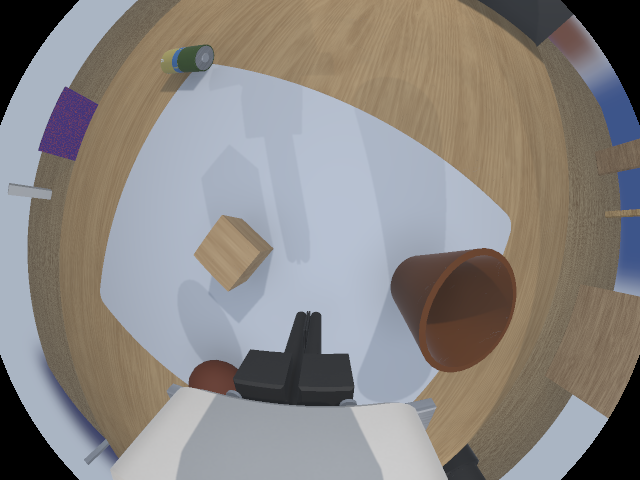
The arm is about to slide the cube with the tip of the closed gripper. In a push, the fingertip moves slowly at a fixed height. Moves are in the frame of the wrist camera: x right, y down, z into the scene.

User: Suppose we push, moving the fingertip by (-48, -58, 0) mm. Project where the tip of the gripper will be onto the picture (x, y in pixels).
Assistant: (236, 238)

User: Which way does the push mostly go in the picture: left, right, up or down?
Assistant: up

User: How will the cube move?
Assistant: It slides, and turns counterclockwise by about 50° (seen from above).

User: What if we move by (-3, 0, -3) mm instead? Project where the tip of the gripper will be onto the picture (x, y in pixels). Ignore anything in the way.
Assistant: (304, 327)

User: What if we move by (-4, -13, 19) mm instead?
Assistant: (304, 300)
